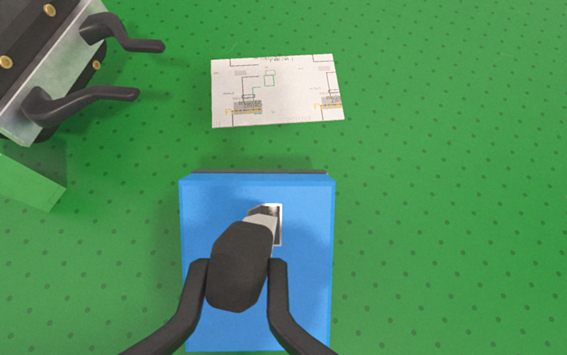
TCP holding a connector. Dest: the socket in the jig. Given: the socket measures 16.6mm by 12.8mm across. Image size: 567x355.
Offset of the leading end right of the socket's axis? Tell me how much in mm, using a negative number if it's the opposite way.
-1.8
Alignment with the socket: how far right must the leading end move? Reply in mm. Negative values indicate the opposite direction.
1.8
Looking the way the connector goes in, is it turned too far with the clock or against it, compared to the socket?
With it
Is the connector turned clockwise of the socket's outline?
Yes.
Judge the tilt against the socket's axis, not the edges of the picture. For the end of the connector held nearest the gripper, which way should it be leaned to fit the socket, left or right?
right
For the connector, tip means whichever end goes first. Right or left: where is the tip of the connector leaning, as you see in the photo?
right
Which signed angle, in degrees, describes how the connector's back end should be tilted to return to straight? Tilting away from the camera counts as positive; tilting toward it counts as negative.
-2°
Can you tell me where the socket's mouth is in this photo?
(264, 225)
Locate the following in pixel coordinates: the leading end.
(258, 233)
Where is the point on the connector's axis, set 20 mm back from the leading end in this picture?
(245, 255)
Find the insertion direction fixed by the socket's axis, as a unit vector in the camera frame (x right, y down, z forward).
[-0.03, -0.16, 0.99]
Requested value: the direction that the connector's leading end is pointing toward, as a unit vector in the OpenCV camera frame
[0.13, -0.18, 0.98]
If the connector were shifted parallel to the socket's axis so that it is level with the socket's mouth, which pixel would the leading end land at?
(259, 226)
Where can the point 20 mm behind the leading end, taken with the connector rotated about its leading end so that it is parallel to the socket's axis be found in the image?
(256, 254)
